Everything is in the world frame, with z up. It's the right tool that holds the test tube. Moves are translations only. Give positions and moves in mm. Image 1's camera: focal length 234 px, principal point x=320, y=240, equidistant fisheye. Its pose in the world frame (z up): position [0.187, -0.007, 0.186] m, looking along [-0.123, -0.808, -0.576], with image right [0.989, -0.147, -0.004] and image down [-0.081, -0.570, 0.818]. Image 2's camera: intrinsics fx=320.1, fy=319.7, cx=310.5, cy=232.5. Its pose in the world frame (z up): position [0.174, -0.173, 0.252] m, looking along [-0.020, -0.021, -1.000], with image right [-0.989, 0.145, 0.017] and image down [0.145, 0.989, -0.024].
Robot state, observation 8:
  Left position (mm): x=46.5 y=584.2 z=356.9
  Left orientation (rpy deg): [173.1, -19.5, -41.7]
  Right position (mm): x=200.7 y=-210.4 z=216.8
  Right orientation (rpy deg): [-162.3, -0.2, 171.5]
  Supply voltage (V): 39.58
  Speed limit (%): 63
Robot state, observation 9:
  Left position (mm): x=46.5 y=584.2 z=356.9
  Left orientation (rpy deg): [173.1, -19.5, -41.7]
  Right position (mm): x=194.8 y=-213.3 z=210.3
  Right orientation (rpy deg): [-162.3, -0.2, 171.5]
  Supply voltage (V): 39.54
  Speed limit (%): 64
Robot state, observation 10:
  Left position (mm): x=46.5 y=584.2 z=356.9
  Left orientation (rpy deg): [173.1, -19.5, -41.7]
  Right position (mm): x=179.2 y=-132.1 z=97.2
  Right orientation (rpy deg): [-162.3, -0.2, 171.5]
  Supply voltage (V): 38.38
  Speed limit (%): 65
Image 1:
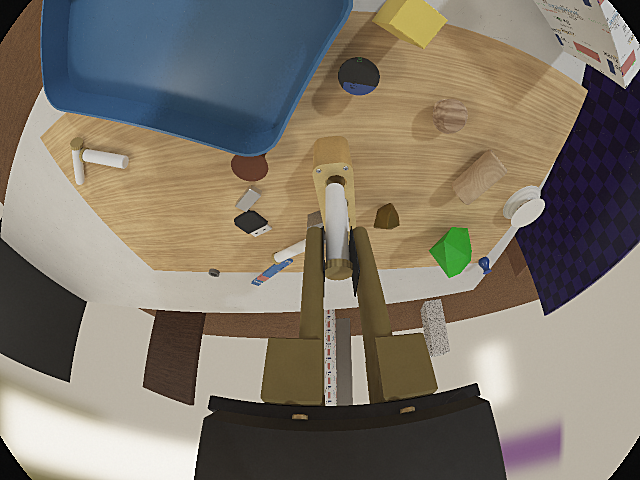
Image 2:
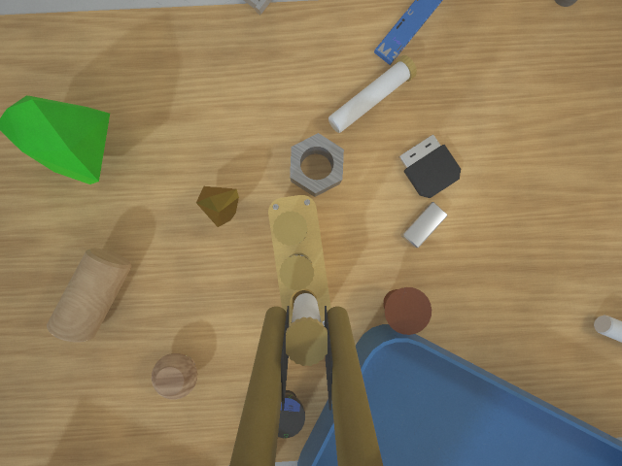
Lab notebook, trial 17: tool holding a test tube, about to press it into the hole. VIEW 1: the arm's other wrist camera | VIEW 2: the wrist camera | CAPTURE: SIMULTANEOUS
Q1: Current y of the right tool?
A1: -132.1 mm
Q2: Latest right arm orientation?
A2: [-162.3, -0.2, 171.5]
